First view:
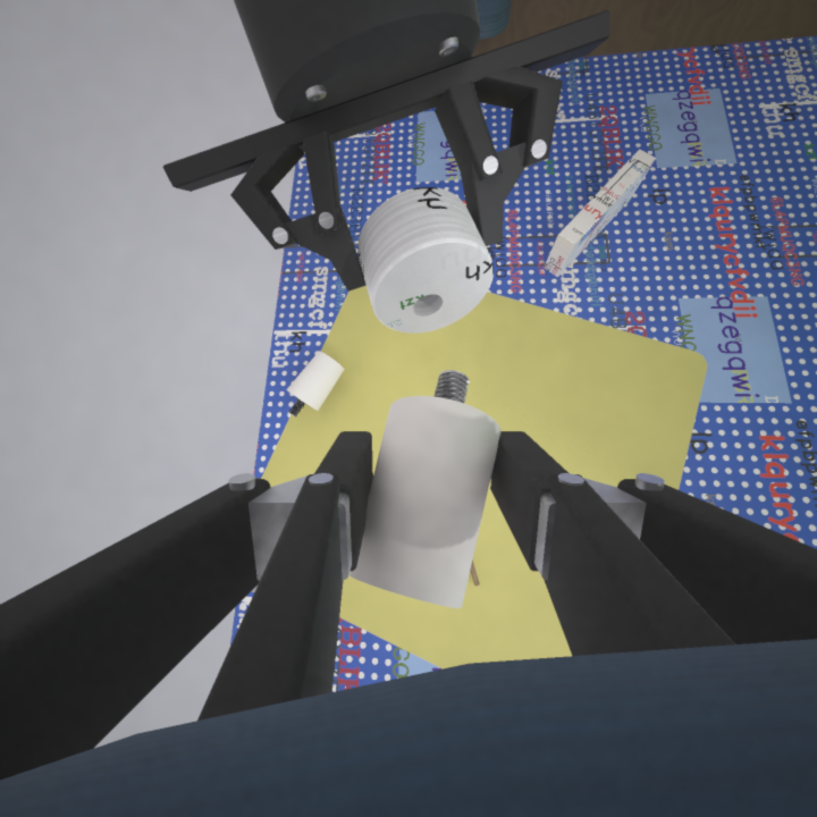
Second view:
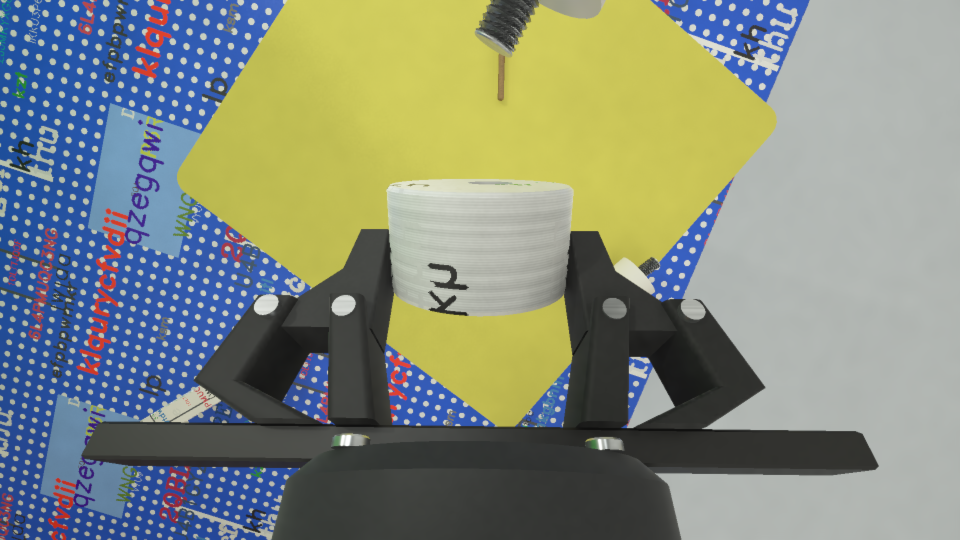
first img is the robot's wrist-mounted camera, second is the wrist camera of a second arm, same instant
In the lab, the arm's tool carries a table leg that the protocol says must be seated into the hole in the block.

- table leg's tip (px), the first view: x=454, y=377
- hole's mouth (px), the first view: x=427, y=305
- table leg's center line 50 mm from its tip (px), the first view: x=416, y=541
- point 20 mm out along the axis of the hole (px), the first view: x=444, y=352
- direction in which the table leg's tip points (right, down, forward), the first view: [0.25, -0.89, 0.39]
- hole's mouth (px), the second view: x=490, y=182
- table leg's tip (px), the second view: x=492, y=45
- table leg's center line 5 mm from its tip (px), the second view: x=504, y=22
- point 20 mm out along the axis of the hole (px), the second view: x=492, y=93
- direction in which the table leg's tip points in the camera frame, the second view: [-0.49, 0.81, 0.33]
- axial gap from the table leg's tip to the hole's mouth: 29.7 mm
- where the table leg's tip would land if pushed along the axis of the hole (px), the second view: x=490, y=182
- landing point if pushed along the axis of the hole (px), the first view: x=428, y=305
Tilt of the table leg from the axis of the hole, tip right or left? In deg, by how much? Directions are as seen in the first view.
right, 28.1 degrees
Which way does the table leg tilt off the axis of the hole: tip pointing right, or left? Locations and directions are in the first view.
right
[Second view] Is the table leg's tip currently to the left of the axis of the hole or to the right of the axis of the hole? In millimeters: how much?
left, 0.1 mm
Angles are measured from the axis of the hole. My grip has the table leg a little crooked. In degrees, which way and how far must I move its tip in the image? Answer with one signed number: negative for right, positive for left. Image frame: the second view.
-29.0°
